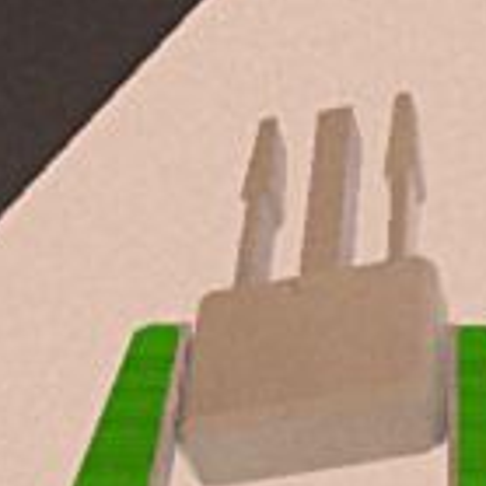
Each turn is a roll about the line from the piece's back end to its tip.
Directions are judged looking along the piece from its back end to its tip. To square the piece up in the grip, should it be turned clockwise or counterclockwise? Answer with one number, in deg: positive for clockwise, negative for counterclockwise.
13
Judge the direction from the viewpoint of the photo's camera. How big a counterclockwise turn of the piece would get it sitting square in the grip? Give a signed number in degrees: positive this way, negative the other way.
-13
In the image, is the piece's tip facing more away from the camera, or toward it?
away
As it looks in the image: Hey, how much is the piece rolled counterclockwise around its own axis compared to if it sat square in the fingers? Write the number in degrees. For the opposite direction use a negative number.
13
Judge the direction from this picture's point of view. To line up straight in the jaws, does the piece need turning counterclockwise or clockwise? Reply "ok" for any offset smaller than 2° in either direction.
clockwise
